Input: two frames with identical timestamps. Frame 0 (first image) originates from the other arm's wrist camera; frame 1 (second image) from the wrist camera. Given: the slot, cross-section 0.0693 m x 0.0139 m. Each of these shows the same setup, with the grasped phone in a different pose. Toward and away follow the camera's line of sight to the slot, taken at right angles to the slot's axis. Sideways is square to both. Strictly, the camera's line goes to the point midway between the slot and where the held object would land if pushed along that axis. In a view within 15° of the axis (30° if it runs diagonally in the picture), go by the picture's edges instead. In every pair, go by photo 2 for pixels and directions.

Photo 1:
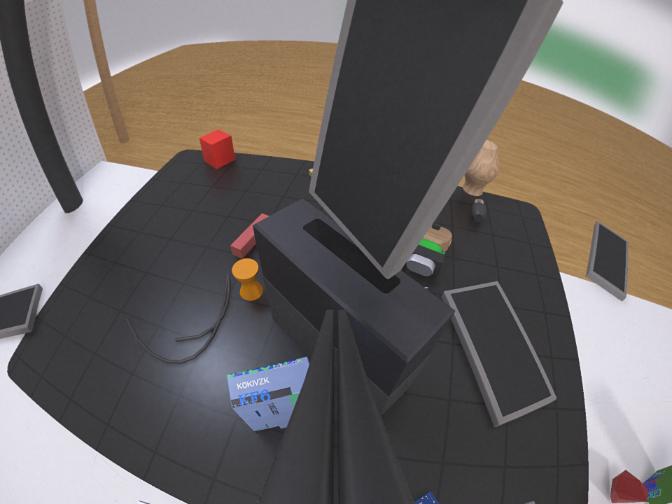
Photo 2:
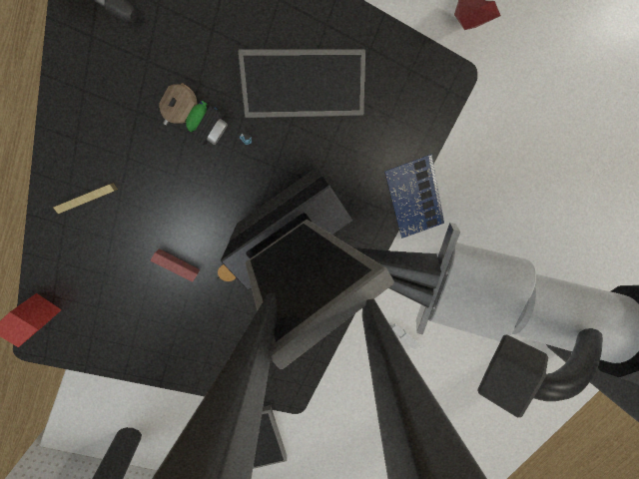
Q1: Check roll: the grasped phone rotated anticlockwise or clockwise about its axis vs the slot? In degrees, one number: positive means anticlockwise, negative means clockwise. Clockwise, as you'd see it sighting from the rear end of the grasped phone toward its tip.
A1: -4
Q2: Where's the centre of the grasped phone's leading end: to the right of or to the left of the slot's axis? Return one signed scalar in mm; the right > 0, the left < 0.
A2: 1
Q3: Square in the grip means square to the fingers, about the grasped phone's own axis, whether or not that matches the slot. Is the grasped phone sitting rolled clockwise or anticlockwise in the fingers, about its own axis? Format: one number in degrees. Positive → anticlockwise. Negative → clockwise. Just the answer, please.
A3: 32
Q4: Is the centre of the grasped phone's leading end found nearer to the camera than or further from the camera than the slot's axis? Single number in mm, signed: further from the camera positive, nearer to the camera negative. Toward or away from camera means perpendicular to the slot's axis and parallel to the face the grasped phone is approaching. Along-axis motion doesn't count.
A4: -1
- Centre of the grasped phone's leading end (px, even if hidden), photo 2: (279, 245)
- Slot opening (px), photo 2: (278, 238)
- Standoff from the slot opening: 19 mm

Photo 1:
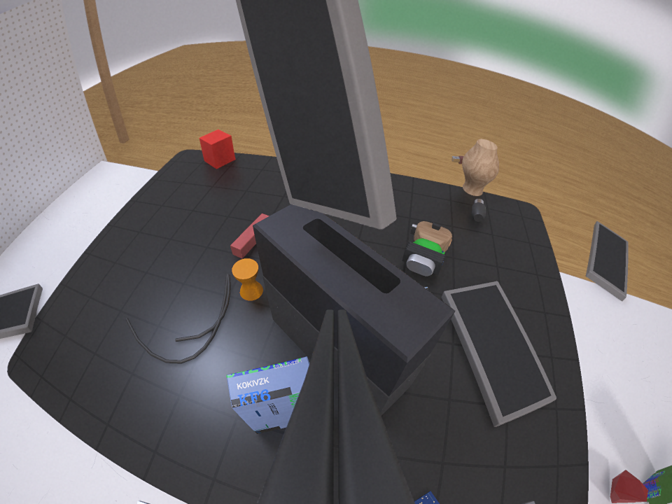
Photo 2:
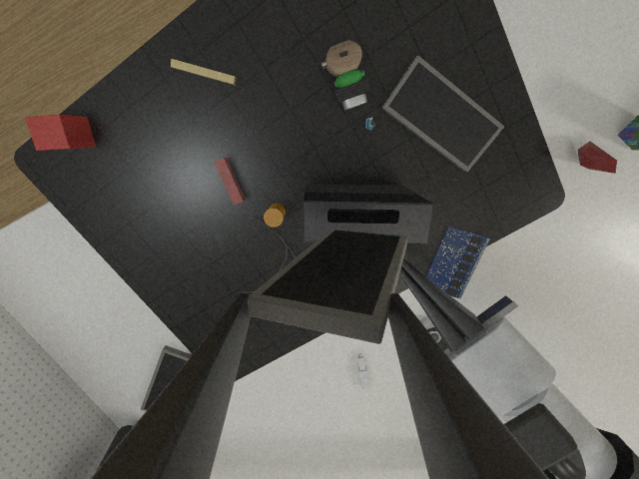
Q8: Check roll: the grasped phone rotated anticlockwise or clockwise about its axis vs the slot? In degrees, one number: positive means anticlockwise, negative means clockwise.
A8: 1
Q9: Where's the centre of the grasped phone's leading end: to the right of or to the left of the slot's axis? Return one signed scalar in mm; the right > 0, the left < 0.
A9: -6
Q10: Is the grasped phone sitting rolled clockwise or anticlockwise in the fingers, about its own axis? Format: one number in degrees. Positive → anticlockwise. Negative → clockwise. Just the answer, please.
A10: 0
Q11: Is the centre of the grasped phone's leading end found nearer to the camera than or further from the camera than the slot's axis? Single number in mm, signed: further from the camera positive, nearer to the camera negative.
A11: 8
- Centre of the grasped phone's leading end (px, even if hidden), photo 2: (367, 237)
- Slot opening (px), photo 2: (363, 216)
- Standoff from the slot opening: 35 mm

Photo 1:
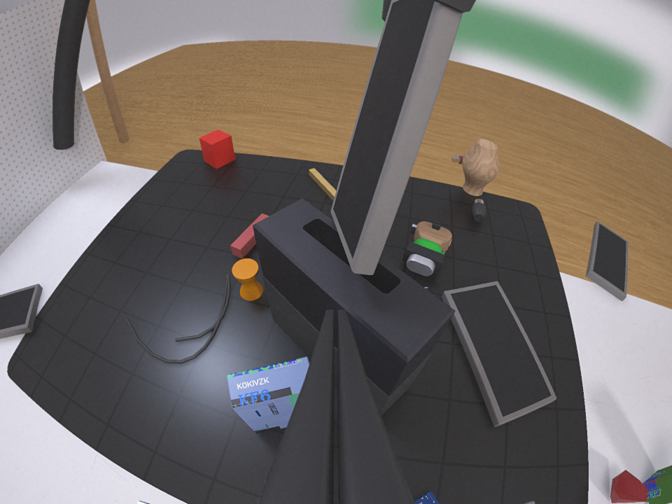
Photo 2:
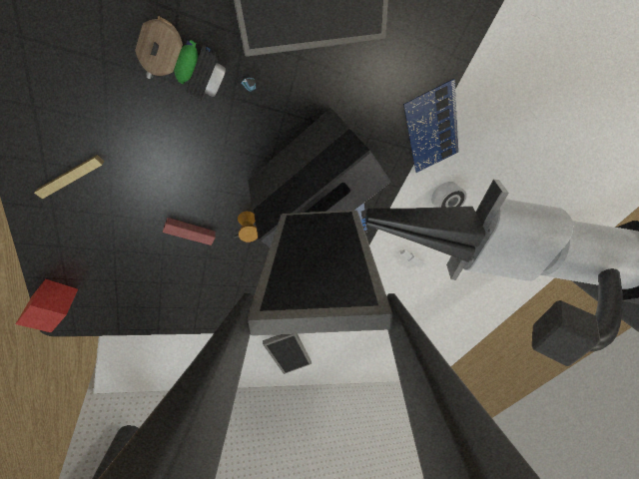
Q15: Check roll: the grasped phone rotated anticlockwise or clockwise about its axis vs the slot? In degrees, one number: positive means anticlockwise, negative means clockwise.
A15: -35
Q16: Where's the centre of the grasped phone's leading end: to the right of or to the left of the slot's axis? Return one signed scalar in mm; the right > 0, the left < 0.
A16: 0
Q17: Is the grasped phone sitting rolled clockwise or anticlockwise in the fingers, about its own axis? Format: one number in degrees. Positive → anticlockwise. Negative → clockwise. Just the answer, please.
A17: 3
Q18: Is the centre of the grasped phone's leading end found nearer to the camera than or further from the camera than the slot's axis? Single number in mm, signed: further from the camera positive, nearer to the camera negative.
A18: 0
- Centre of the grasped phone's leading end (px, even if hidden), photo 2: (319, 217)
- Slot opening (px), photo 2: (316, 210)
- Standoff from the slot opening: 10 mm

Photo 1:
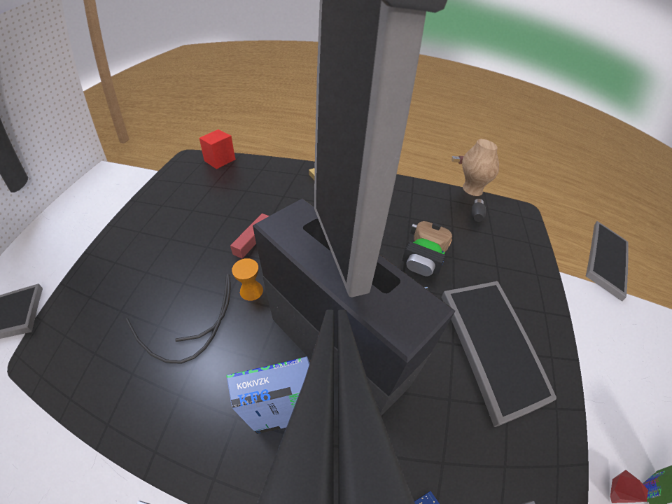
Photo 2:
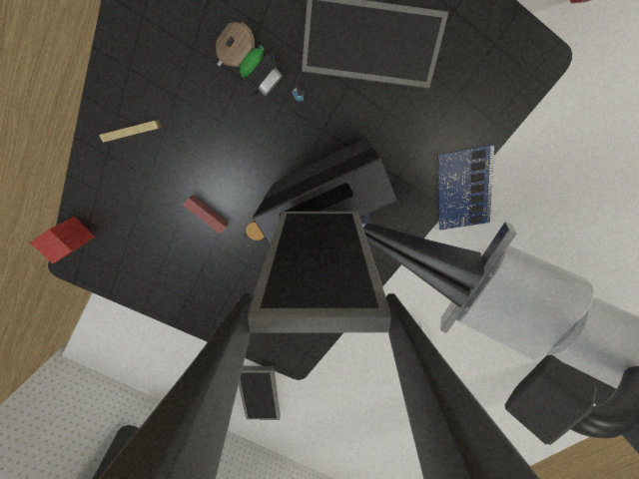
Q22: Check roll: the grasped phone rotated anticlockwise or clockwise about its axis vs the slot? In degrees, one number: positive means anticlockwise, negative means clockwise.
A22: -26
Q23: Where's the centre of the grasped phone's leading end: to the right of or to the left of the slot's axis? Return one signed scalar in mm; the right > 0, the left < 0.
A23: 5
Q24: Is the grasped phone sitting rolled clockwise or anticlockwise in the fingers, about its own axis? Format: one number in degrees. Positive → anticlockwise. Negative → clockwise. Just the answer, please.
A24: 0
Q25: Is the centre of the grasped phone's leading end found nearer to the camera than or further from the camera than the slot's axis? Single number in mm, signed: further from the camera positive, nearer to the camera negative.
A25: 7
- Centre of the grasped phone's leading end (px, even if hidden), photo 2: (319, 217)
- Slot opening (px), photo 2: (315, 204)
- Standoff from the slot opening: 11 mm

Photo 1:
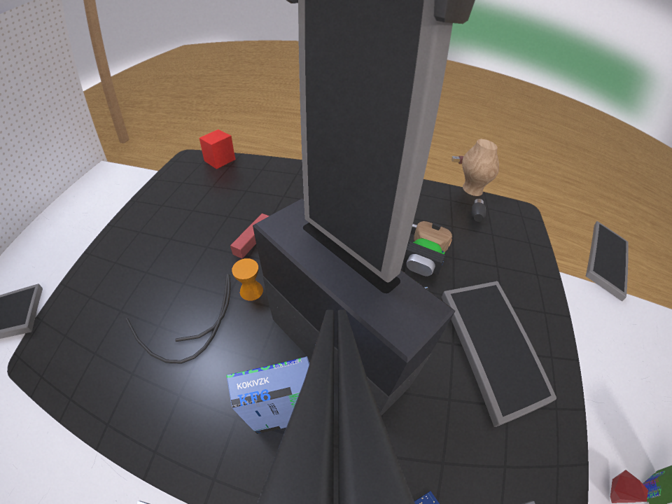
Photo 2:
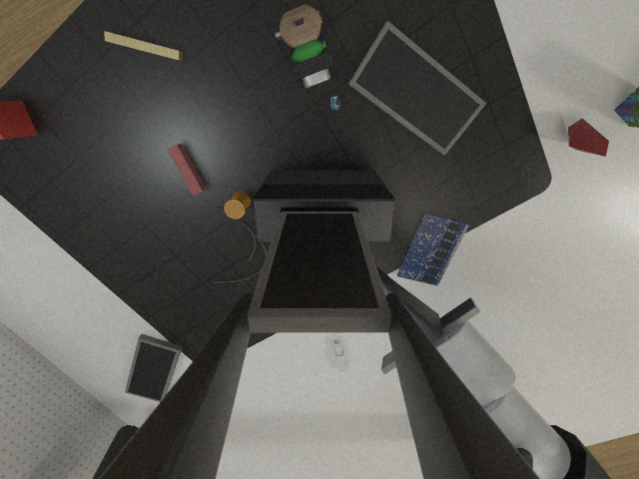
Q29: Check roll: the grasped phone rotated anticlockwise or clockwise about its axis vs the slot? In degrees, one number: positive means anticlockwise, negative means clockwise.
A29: 0
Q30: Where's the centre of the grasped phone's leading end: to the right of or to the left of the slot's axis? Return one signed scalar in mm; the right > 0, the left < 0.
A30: 0
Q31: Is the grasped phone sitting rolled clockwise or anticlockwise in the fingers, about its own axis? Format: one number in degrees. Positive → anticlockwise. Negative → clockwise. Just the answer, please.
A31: 0
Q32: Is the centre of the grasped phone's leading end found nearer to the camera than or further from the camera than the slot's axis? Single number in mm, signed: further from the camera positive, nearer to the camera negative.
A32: 0
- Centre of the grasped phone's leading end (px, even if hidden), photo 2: (319, 217)
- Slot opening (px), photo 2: (319, 214)
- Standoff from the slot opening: 6 mm

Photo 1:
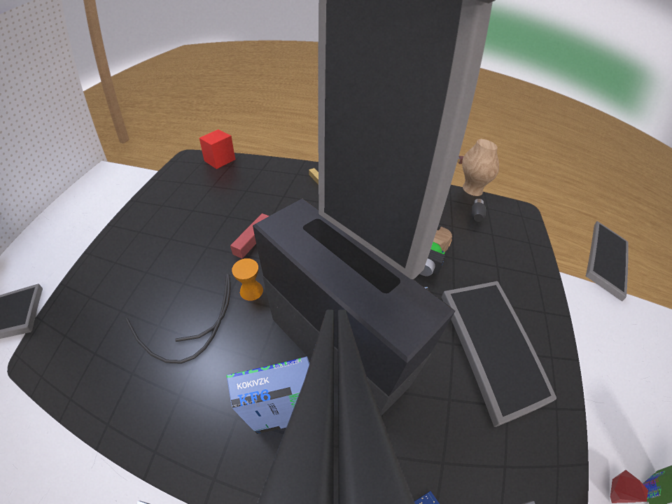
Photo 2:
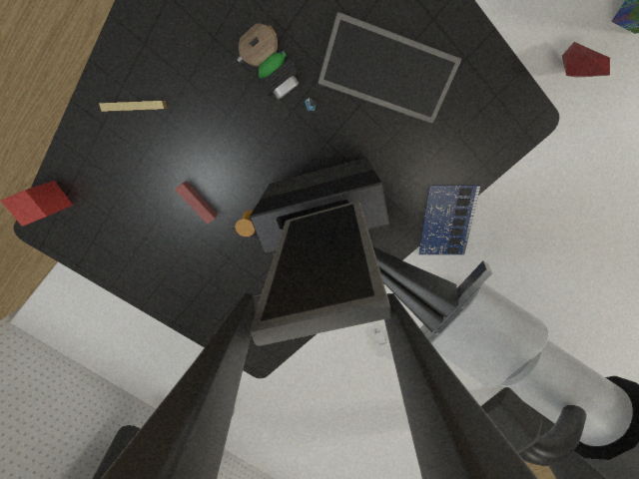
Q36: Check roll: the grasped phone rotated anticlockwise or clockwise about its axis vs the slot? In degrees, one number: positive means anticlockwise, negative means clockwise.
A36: 1
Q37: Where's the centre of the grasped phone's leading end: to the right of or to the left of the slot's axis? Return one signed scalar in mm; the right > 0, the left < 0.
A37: 9
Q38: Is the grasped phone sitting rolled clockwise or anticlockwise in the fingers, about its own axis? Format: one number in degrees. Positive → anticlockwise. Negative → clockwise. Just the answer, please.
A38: 17
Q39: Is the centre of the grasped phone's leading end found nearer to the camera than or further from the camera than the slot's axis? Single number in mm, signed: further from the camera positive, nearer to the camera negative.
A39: -6
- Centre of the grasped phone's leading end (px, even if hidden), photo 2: (323, 216)
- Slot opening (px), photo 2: (313, 215)
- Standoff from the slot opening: 16 mm
